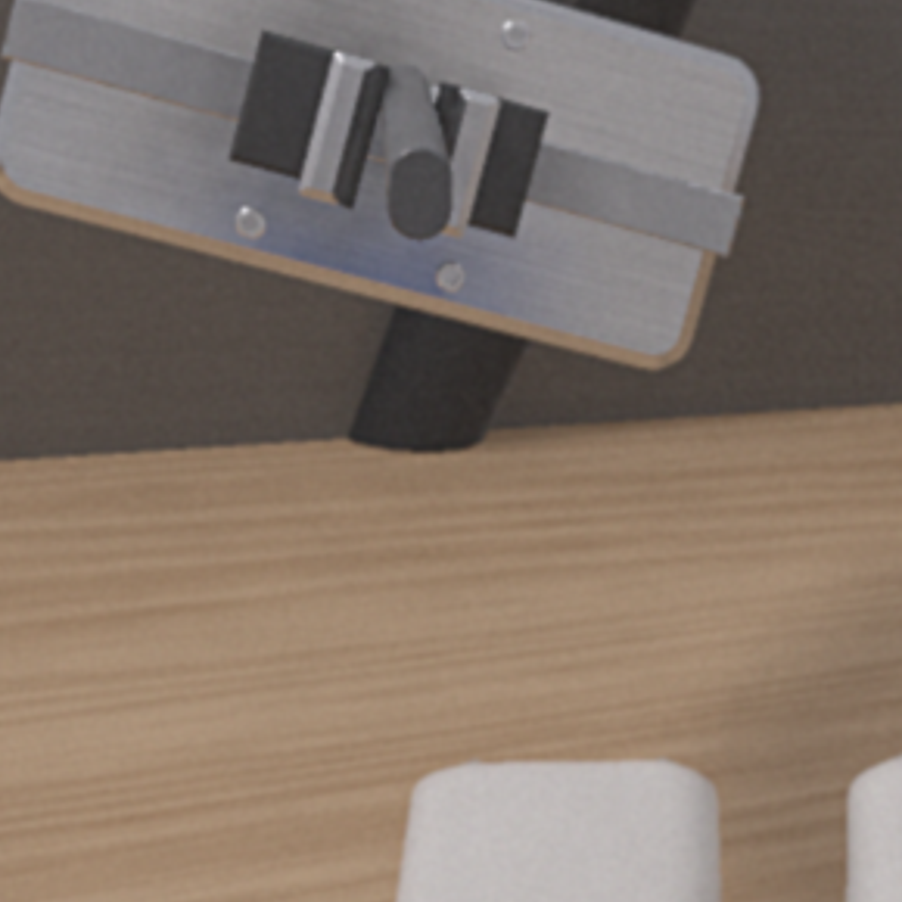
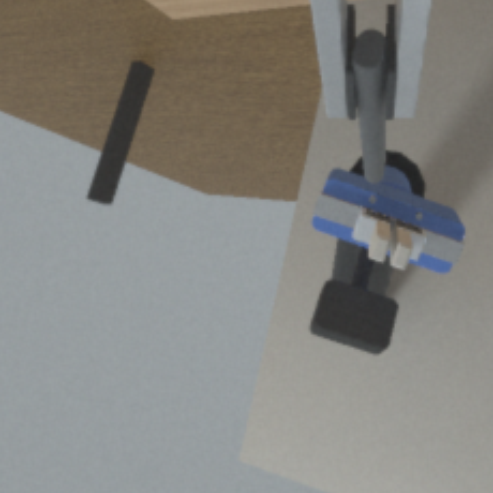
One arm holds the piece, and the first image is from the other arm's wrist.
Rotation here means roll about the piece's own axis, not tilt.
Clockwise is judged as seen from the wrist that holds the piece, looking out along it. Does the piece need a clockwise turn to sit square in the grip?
No
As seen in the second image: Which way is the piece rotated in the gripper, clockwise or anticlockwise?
Clockwise
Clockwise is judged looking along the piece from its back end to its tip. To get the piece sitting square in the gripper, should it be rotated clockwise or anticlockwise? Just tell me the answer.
Anticlockwise
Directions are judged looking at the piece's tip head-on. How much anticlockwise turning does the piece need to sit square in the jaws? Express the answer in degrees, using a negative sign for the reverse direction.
-13
